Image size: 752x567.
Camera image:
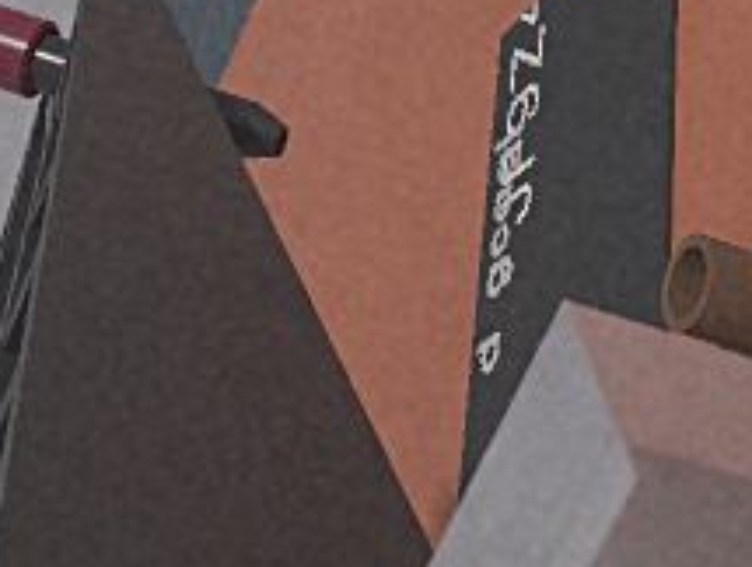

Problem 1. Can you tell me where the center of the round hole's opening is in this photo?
(686, 282)
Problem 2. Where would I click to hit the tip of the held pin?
(282, 141)
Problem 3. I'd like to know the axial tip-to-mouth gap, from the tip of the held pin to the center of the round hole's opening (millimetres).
39.2
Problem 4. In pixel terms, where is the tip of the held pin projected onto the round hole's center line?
(282, 148)
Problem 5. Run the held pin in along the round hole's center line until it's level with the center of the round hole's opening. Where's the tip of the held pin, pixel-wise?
(683, 274)
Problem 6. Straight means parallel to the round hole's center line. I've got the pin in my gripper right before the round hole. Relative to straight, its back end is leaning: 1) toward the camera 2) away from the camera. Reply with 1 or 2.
2
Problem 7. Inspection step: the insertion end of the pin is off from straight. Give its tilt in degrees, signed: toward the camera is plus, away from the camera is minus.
30.5°
